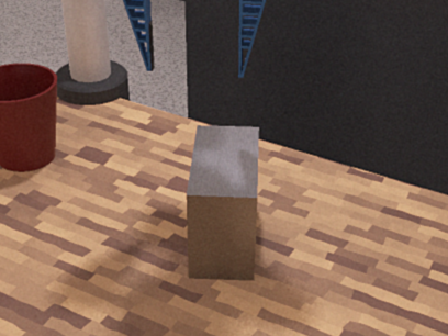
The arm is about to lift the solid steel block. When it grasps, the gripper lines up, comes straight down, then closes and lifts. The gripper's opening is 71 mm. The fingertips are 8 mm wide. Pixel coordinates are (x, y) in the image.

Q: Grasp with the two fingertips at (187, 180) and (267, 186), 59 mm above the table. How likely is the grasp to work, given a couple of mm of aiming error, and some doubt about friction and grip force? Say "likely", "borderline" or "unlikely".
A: borderline
